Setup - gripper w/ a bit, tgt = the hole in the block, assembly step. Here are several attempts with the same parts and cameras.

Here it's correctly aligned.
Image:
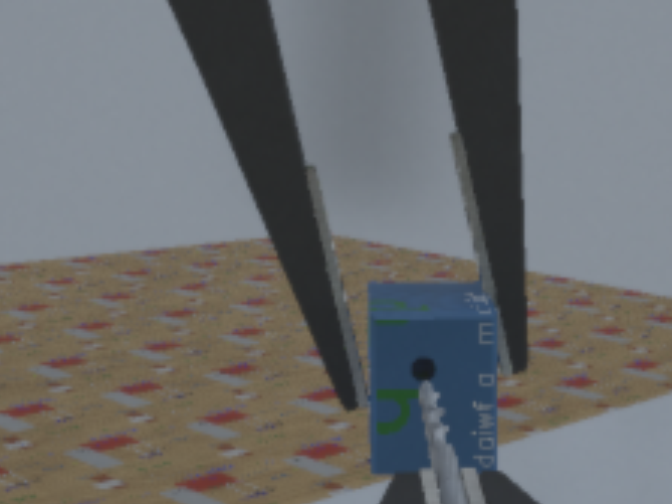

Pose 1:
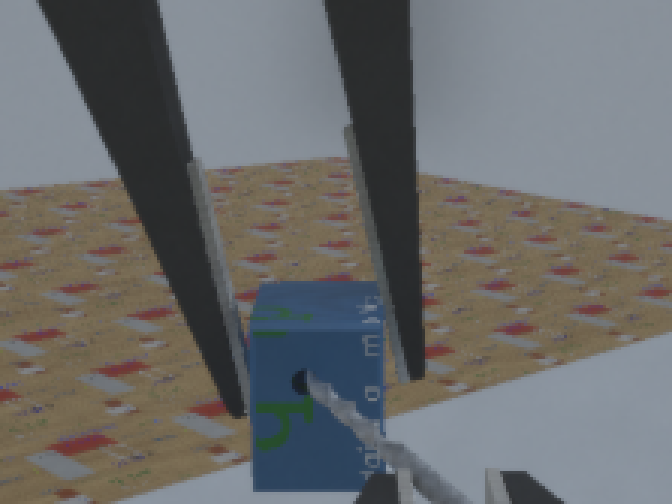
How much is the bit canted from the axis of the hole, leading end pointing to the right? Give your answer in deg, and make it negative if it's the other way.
-23
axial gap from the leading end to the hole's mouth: 2.9 mm

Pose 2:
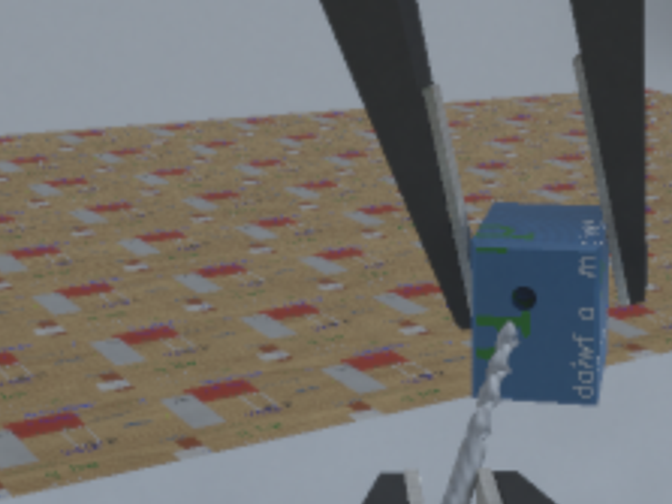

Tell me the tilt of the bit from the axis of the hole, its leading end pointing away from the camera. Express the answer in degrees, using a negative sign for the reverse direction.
-8
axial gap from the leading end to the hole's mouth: 15.7 mm

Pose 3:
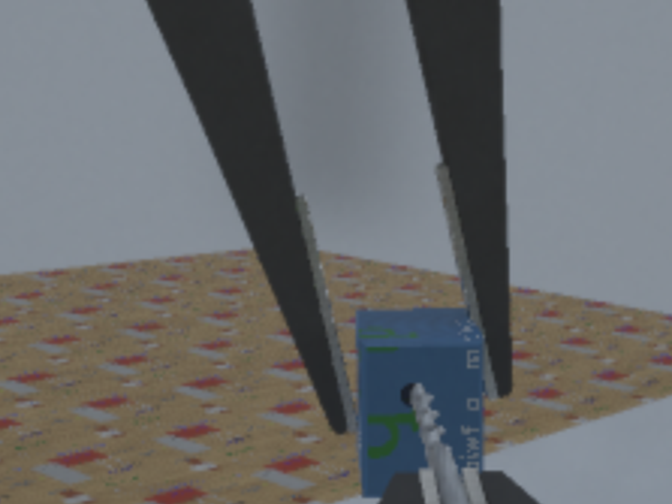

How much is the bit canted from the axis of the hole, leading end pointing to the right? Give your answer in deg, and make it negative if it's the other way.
0

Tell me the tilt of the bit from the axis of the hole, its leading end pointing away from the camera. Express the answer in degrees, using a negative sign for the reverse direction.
0
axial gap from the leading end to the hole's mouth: 18.1 mm

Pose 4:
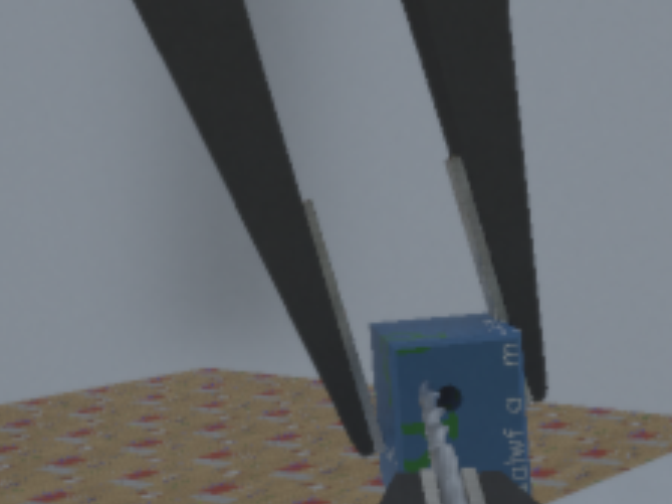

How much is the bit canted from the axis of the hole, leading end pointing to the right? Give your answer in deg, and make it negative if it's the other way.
6

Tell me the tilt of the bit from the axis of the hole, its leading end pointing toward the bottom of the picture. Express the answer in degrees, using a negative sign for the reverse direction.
-6

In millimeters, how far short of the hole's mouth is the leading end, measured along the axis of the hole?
Can't tell exactly when looking along the axis: about 0 to 7 mm. A side view would help.

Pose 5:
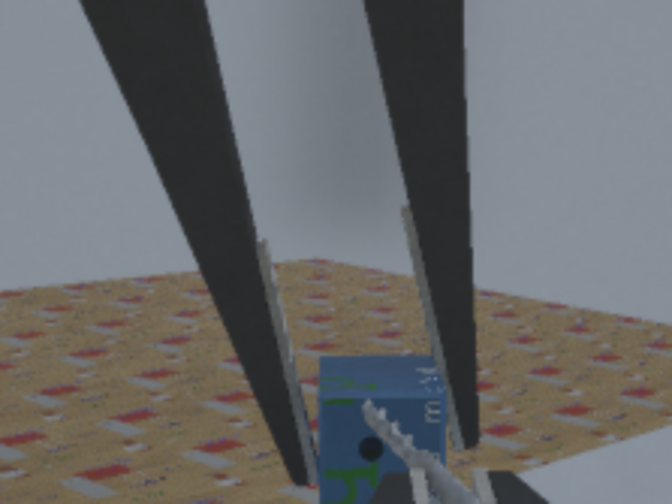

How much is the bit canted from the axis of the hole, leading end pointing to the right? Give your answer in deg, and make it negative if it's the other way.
-11

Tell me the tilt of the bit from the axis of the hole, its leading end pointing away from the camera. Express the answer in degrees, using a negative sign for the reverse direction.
2
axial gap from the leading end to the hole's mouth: 10.1 mm

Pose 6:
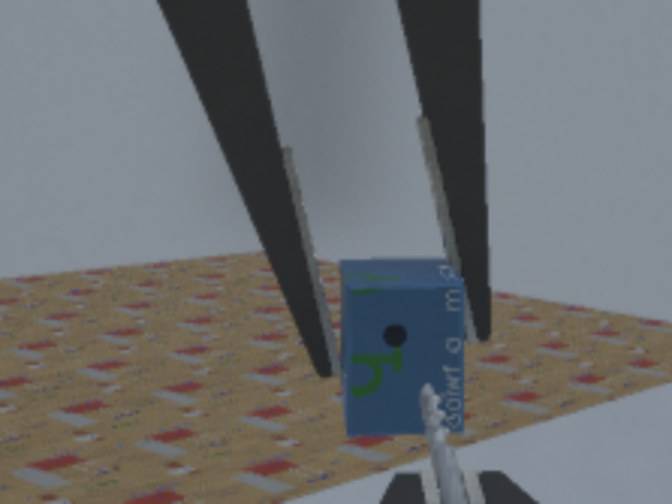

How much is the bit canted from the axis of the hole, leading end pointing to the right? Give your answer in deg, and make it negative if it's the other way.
3

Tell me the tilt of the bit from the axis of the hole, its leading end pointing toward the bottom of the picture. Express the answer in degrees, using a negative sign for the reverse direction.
0

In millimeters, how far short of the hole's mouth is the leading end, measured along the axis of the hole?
Can't tell exactly when looking along the axis: about 11 to 35 mm. A side view would help.
